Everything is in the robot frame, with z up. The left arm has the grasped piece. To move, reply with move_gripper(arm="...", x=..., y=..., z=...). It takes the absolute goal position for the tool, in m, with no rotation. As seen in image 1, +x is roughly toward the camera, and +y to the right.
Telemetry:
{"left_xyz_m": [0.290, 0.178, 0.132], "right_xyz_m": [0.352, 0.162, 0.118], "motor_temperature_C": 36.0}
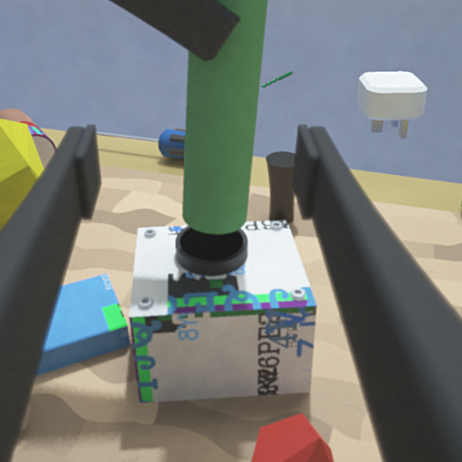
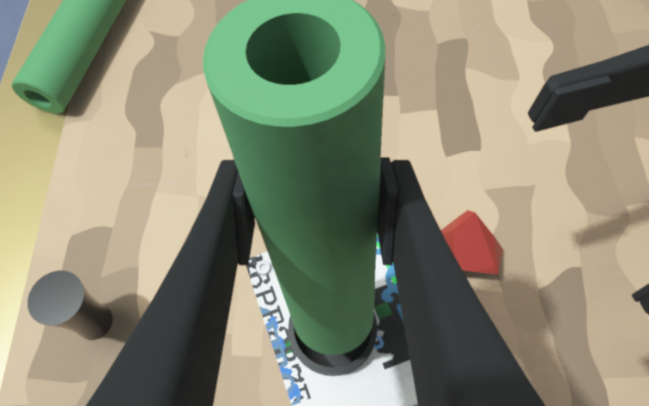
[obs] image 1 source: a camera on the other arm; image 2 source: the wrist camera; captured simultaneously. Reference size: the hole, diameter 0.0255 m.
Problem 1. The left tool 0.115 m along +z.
move_gripper(arm="left", x=0.290, y=0.178, z=0.247)
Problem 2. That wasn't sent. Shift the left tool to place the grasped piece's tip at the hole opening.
move_gripper(arm="left", x=0.289, y=0.177, z=0.120)
